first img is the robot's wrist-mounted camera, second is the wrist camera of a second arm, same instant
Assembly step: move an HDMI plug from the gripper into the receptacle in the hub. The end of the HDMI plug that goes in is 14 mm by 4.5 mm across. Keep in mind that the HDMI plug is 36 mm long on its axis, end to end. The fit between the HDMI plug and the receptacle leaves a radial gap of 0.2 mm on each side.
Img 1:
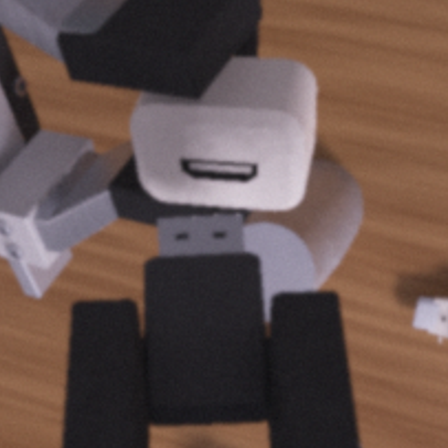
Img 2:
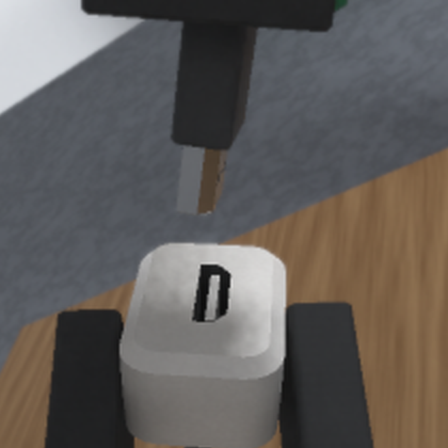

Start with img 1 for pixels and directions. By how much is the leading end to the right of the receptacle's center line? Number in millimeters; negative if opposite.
-0.5
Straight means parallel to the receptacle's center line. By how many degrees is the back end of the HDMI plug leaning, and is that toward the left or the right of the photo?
15°, toward the right.
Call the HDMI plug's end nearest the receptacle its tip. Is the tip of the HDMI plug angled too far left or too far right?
Too far left
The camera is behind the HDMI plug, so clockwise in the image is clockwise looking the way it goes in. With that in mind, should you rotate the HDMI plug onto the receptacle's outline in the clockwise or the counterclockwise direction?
Rotate it in the counterclockwise direction.
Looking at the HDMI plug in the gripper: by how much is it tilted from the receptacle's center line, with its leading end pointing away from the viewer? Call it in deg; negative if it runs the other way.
-1
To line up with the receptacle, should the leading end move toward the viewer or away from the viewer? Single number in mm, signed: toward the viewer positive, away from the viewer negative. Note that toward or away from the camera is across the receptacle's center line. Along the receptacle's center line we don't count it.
-1.7
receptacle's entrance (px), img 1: (219, 171)
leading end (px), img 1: (200, 224)
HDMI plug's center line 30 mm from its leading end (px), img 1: (206, 379)
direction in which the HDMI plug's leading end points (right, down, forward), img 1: [-0.01, -0.87, 0.49]
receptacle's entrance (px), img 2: (212, 292)
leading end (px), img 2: (201, 200)
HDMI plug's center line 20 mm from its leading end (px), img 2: (220, 43)
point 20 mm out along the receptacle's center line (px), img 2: (215, 168)
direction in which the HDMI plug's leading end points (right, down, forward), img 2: [-0.10, 0.88, 0.47]
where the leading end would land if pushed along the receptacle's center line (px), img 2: (200, 291)
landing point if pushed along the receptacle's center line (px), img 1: (218, 163)
